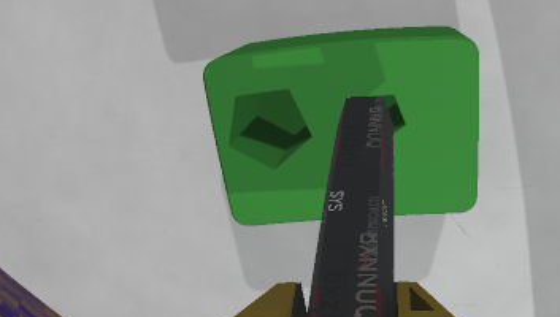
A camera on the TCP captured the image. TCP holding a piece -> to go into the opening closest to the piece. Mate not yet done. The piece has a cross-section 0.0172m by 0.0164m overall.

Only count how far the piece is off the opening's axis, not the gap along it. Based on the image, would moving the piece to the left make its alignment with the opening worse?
Yes
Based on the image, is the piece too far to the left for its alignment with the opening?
Yes
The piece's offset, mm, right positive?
-4 mm
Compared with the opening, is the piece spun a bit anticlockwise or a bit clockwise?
clockwise
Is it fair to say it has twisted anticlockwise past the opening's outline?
No
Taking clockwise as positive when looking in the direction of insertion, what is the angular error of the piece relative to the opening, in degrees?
3°
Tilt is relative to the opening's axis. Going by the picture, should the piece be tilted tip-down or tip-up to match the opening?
tip-down
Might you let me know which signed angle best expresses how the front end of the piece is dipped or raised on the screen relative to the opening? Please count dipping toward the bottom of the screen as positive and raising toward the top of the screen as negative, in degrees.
-13°
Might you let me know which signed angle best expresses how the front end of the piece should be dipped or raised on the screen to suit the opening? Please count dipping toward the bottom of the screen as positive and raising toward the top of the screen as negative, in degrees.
+13°
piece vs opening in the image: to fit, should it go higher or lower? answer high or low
low
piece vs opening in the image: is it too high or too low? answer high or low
high
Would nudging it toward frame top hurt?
Yes
